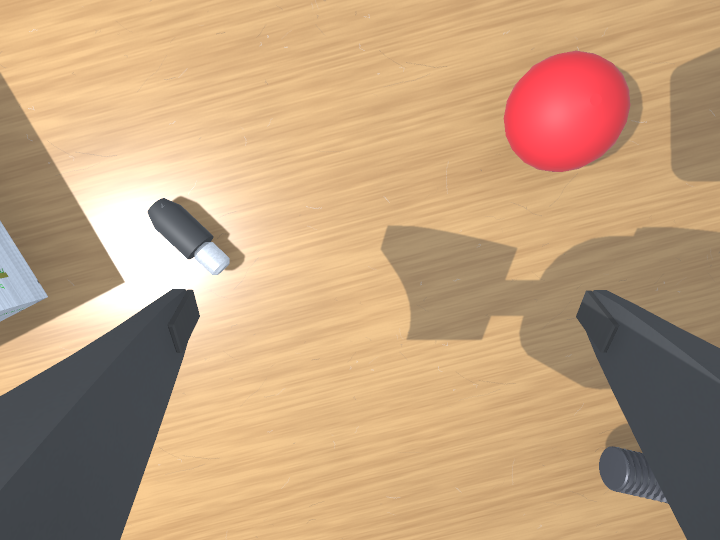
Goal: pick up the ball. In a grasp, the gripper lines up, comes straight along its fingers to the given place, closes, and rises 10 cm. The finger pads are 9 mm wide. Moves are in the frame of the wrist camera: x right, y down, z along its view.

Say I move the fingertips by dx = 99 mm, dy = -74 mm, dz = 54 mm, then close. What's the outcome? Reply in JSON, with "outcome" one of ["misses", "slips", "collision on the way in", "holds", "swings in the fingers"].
{"outcome": "holds"}

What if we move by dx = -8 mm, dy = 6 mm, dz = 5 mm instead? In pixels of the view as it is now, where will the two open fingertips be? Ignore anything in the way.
[173, 324] and [540, 324]

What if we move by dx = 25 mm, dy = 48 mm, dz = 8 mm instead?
[299, 472] and [654, 470]

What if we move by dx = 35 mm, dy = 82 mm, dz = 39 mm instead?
[338, 524] and [619, 522]
